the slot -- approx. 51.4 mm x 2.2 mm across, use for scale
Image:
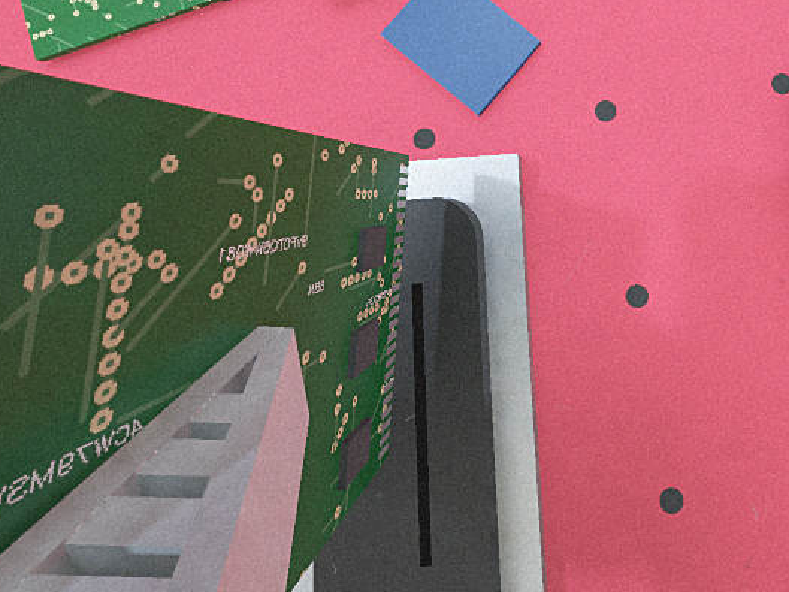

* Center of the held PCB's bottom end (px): (395, 299)
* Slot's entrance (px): (421, 419)
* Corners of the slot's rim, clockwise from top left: (411, 283), (422, 282), (431, 565), (420, 566)
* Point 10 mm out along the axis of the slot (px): (401, 450)

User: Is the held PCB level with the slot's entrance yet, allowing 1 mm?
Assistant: No
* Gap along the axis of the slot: 10.7 mm
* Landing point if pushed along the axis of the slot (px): (416, 286)
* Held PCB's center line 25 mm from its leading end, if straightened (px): (311, 351)

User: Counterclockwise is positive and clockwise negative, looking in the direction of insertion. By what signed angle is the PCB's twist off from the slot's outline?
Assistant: -6°

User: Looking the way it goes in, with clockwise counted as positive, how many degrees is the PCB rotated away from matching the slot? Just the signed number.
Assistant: +6

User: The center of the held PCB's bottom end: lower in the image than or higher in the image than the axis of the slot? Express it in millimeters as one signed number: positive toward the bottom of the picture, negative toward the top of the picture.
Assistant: -24.9

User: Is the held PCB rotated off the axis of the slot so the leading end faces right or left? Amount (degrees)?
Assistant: 1° right

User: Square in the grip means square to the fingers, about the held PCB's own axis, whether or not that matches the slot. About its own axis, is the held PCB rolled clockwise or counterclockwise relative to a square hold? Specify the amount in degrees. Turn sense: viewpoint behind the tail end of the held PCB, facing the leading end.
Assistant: 0°
